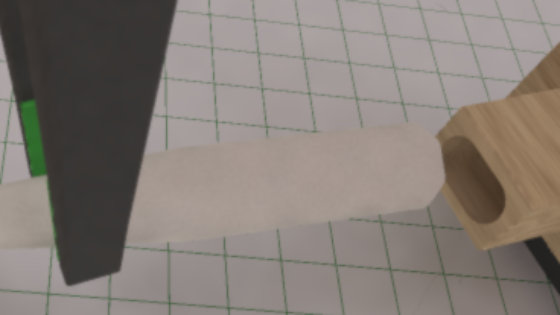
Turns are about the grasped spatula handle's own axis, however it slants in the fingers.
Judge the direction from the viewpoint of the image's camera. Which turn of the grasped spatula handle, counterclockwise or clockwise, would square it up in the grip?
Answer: counterclockwise

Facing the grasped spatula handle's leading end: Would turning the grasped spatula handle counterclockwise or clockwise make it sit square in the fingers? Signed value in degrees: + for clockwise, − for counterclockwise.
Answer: 24
